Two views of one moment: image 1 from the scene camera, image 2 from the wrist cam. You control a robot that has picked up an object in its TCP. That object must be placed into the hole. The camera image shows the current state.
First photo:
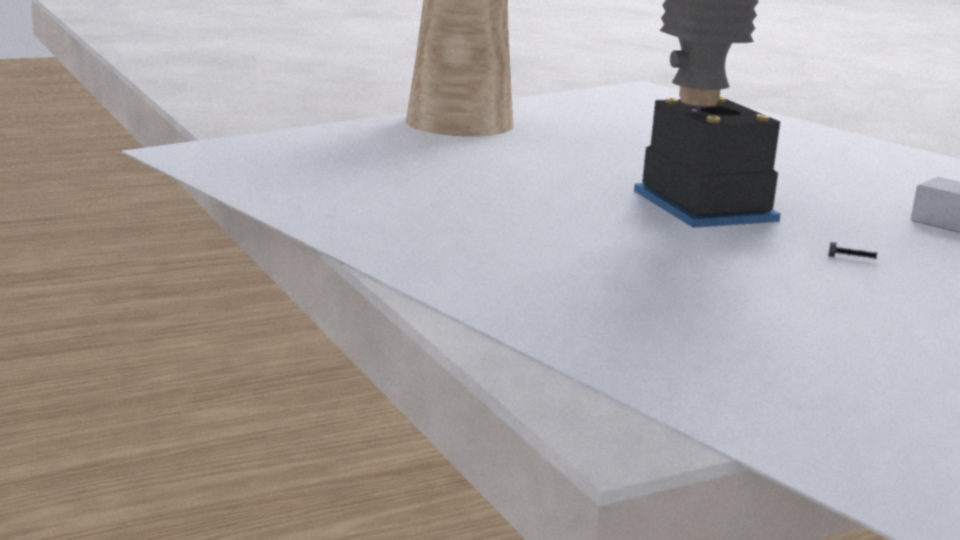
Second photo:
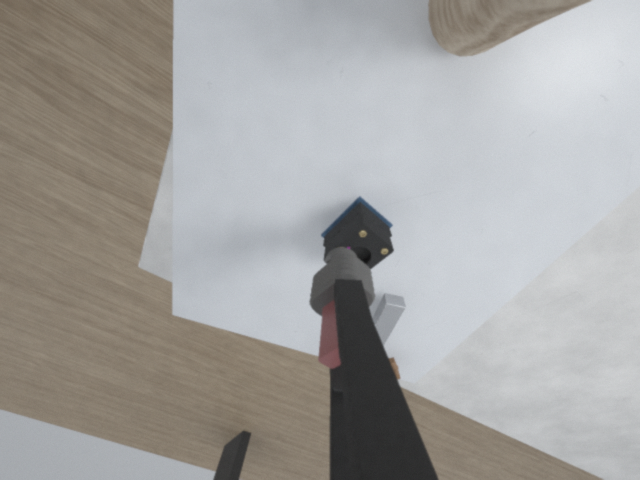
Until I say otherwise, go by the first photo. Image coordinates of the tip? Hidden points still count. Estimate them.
(698, 102)

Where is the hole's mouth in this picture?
(720, 110)

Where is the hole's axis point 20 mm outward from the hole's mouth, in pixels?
(727, 57)

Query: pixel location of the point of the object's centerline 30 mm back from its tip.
(707, 19)

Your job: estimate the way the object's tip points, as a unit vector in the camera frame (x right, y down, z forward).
[-0.05, 0.94, 0.33]

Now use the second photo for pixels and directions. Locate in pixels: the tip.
(341, 254)

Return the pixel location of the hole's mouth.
(359, 256)

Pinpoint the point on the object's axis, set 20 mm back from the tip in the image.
(341, 273)

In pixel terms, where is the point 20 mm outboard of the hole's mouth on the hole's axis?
(361, 275)

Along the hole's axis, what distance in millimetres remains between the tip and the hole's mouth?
5 mm

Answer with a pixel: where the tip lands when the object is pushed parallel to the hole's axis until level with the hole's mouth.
(341, 250)

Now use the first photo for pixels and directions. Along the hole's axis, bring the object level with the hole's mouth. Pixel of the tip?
(697, 114)

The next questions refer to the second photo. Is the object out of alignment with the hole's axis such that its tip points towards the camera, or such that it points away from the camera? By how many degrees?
Away, 0.5°

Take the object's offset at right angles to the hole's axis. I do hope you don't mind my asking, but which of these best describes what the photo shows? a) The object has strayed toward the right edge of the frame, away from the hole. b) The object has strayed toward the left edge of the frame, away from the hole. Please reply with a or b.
b

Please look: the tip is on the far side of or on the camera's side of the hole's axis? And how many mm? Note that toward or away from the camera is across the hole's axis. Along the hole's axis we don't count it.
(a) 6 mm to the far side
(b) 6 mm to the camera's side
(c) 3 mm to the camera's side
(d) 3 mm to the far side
b

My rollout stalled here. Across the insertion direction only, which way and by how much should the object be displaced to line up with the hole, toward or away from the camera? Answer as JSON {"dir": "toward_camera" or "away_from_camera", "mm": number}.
{"dir": "away_from_camera", "mm": 6}

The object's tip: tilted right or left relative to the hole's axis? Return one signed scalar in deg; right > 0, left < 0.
-0.7

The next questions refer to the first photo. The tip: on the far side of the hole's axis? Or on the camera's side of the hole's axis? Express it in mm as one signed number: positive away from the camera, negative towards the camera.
-11

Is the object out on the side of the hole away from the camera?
No
